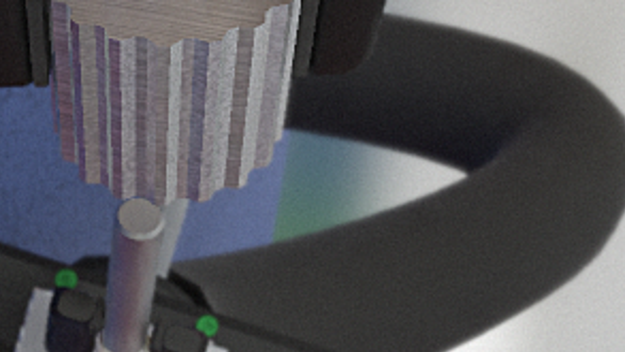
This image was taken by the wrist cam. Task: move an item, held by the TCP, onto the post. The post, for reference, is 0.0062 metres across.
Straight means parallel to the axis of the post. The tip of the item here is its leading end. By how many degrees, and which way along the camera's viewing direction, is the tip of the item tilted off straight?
6.9° toward the camera
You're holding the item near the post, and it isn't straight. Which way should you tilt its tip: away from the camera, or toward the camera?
away
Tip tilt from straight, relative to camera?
6.9° toward the camera.
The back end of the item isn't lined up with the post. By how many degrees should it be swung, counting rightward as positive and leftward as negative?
+5.5°
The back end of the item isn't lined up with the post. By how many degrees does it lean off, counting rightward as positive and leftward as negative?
-5.5°
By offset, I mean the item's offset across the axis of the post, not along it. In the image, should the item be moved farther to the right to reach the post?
No
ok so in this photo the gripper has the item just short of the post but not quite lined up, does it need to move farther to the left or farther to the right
farther to the left
